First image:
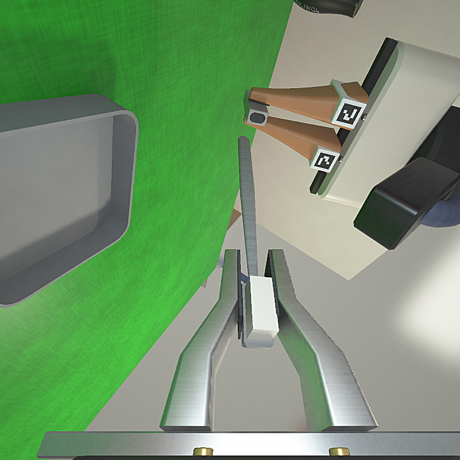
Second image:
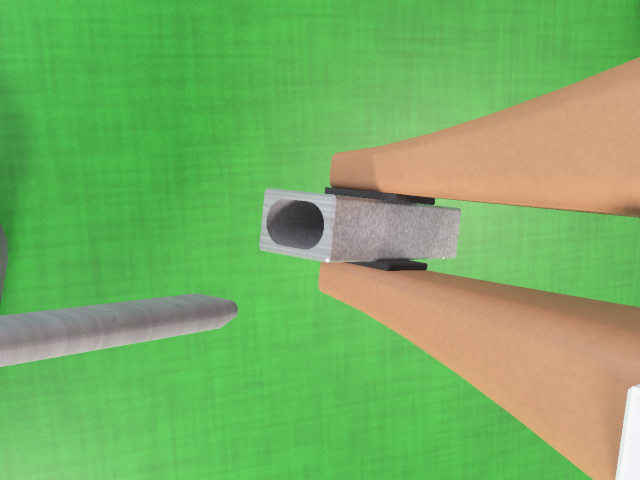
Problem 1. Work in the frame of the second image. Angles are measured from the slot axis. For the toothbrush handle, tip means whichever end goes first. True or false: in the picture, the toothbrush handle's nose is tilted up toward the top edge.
True
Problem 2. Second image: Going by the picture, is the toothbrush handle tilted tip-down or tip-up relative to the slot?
tip-up
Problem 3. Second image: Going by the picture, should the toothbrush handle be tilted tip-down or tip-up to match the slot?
tip-down
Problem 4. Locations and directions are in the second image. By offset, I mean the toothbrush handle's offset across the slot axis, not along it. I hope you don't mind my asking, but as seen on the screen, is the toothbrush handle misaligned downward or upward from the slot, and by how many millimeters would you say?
Downward, 12.4 mm
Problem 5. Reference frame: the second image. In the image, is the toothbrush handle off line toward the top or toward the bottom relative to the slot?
Toward the bottom
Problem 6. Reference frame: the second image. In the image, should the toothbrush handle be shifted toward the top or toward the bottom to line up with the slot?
Toward the top
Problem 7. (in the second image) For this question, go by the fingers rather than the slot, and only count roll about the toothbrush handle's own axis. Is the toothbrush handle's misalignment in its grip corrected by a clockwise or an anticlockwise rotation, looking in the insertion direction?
Anticlockwise
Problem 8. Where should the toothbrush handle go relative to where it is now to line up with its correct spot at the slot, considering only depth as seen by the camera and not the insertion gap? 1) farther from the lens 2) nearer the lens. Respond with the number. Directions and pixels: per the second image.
2
